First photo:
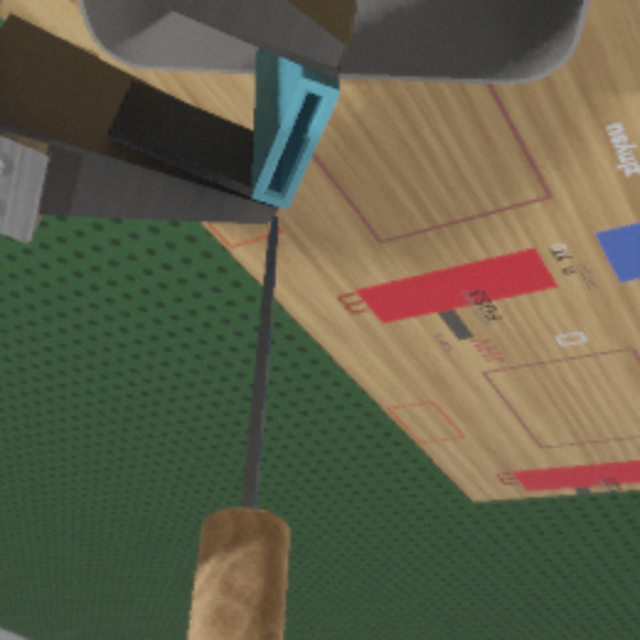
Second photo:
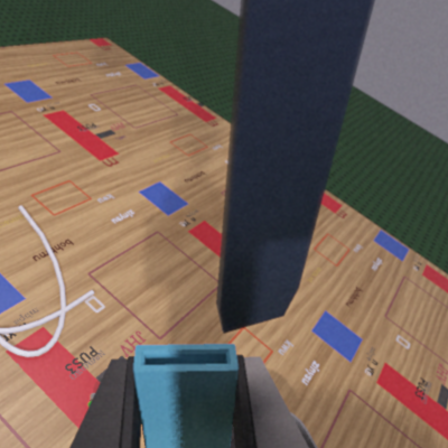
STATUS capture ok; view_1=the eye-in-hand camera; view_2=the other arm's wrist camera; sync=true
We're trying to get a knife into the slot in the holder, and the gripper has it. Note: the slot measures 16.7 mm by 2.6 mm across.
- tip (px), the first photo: (273, 251)
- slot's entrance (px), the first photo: (294, 147)
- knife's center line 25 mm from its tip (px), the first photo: (263, 354)
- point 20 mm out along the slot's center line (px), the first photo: (295, 223)
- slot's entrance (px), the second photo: (185, 357)
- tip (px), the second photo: (253, 323)
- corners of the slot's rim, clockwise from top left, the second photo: (144, 352), (226, 351), (227, 362), (143, 363)
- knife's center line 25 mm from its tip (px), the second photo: (271, 222)
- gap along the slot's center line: 7.9 mm
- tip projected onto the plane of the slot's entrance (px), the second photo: (250, 349)
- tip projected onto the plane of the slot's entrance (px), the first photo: (273, 221)
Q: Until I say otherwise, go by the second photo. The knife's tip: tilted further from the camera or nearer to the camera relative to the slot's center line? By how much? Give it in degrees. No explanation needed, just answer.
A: further, 2.8°
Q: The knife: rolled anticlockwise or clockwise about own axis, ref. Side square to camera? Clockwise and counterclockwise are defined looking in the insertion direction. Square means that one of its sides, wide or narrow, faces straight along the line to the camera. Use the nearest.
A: anticlockwise
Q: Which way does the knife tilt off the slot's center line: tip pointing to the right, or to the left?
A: left
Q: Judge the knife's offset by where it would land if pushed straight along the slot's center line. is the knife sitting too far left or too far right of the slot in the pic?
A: too far right
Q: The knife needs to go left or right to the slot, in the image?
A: Left
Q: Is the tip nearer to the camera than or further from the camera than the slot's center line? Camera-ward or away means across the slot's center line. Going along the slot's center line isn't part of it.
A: further
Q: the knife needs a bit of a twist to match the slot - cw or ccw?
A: cw
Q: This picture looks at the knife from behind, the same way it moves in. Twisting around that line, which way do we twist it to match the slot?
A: Clockwise.
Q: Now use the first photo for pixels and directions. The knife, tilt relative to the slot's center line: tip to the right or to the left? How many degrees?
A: right, 3.2°
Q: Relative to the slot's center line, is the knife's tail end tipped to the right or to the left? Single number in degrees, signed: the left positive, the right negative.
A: 3.2
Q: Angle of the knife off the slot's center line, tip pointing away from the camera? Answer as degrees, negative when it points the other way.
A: 0.0
